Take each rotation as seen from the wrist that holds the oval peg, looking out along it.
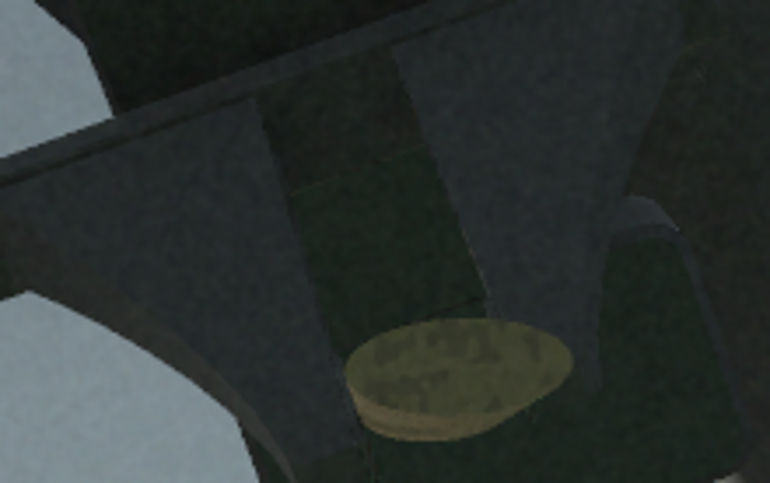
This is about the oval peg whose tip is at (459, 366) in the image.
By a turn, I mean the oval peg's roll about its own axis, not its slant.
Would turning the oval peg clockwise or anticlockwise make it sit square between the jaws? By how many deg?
clockwise, 18°
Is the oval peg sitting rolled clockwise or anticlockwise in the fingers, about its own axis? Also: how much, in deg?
anticlockwise, 18°
